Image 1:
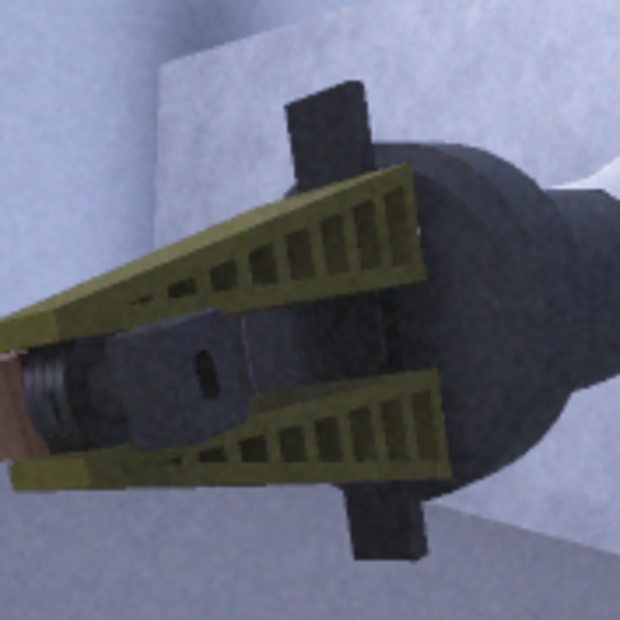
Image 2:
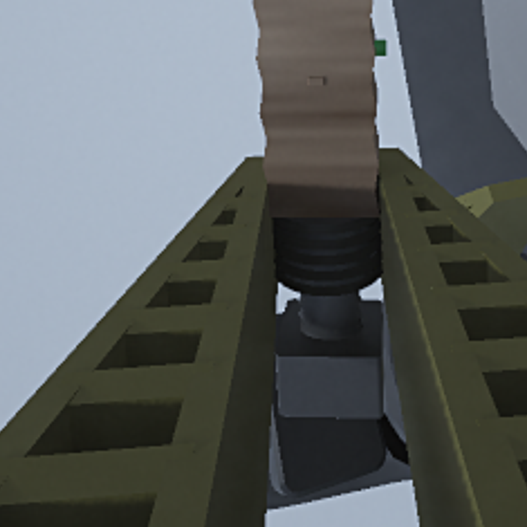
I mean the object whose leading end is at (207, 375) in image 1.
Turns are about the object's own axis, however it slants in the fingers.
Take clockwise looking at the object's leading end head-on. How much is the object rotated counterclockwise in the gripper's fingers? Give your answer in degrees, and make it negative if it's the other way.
7
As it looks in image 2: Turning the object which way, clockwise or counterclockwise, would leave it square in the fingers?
Counterclockwise
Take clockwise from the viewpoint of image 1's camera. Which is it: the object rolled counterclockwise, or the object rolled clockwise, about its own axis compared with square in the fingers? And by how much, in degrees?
7° counterclockwise
